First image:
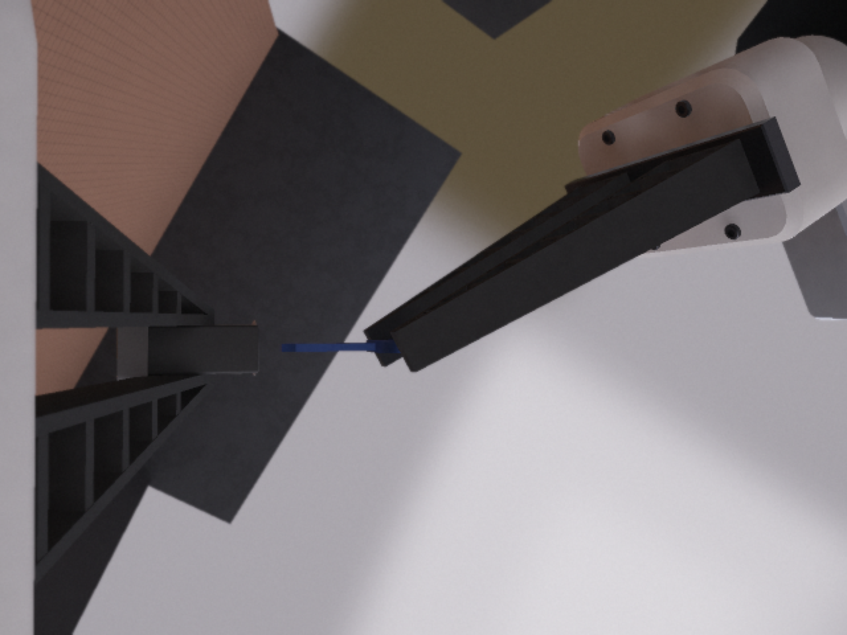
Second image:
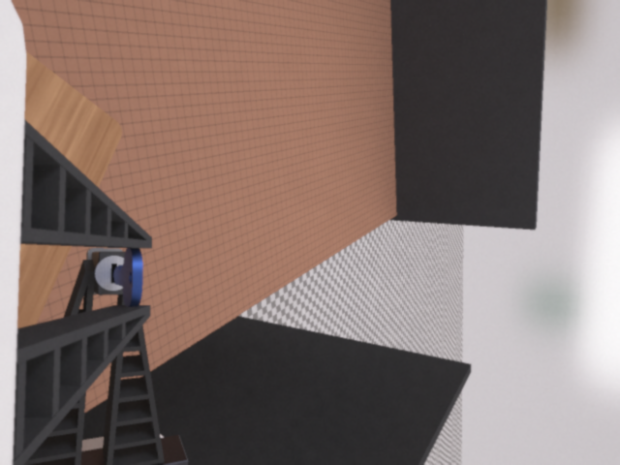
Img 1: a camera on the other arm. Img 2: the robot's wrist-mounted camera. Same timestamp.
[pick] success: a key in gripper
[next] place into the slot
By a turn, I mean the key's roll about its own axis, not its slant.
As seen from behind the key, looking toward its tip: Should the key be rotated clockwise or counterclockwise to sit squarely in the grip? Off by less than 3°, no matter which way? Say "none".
none
